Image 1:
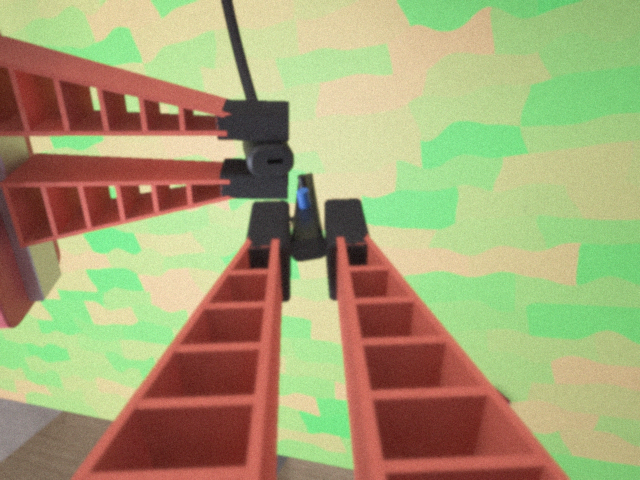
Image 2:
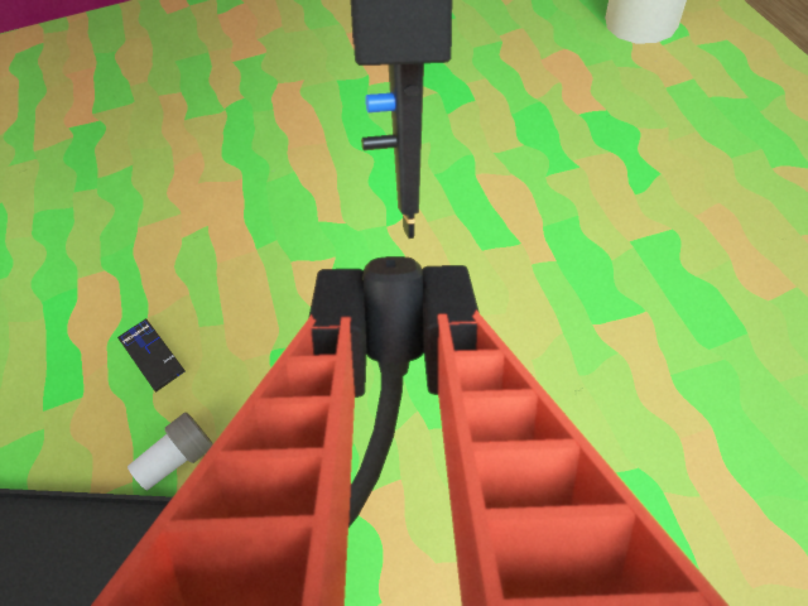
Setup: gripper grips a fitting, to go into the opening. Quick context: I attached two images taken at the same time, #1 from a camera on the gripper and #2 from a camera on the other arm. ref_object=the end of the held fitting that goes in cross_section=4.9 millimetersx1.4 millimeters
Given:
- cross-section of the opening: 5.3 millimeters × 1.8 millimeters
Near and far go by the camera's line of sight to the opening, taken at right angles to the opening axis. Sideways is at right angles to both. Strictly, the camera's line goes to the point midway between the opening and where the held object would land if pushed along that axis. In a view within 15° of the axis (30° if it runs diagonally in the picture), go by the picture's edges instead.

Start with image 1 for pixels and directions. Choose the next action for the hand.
Swing the fitting's back end 11 deg right and 5 deg away from the camera, pivoting on its tip. Turn it 12 deg clockwise, as seen from its back end. Move the fitting 7 mm left and 8 mm towards the camera. Then slide it straight in.

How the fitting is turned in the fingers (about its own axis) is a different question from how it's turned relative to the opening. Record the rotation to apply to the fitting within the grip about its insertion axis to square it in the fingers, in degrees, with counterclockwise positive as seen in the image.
-9°

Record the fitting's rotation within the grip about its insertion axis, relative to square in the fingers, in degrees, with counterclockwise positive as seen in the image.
+9°
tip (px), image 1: (305, 175)
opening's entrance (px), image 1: (275, 161)
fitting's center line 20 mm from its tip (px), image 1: (306, 202)
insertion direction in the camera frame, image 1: [-0.24, -0.51, 0.83]
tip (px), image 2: (408, 235)
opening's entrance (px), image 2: (390, 263)
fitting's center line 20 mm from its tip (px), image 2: (407, 140)
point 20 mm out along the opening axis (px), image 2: (387, 160)
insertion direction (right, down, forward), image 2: [0.02, 0.95, 0.33]
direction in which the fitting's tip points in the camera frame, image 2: [0.02, 0.86, 0.51]
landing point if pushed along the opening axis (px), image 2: (409, 250)
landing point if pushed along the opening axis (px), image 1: (303, 170)
